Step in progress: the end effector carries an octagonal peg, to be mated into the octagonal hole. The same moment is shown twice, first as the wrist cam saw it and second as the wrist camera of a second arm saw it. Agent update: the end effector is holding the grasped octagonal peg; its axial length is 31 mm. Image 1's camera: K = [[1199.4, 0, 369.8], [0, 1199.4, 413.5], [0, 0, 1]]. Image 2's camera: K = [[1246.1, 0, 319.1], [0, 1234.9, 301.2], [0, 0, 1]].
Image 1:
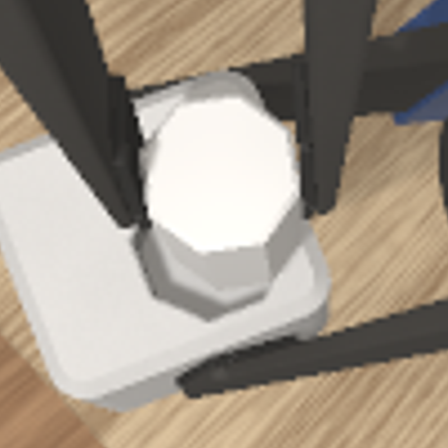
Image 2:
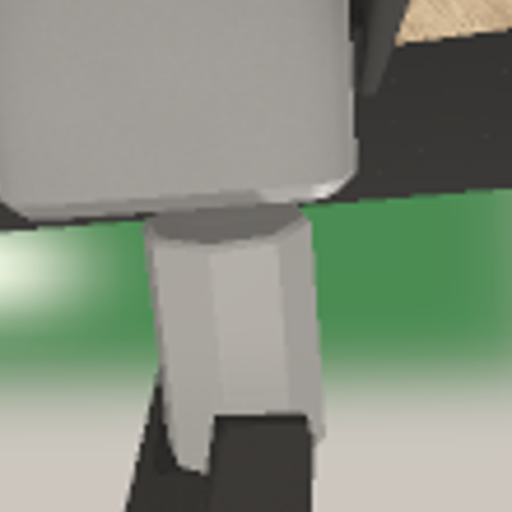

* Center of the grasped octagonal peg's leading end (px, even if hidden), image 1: (235,224)
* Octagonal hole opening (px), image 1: (209,241)
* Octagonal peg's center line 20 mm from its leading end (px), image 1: (226,192)
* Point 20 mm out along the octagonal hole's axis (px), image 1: (195,212)
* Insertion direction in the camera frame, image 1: [-0.04, 0.05, 1.00]
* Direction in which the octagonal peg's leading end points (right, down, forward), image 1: [-0.05, 0.06, 1.00]
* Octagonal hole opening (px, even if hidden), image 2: (223,172)
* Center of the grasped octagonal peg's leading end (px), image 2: (225,217)
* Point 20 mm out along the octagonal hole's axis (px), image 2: (237,322)
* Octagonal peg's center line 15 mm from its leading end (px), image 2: (236,331)
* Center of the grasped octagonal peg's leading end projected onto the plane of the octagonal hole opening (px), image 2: (222,184)
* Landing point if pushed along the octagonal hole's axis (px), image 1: (237,230)
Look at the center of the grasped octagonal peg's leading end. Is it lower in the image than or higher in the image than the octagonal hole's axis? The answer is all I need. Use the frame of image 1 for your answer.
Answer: Higher
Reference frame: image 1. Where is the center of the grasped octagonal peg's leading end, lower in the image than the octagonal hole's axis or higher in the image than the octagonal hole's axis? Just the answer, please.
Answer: Higher
